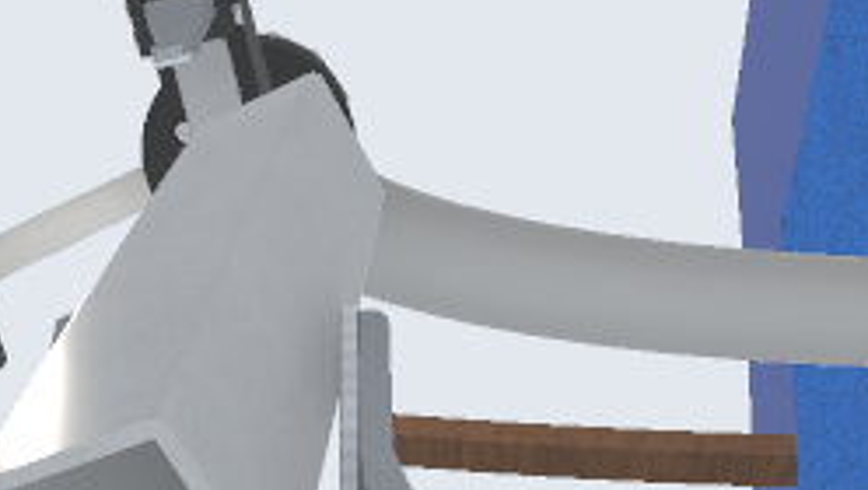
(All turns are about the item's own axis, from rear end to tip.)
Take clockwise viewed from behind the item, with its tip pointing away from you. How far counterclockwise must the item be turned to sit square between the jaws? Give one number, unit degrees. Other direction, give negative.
-26

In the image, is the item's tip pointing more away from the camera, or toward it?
away
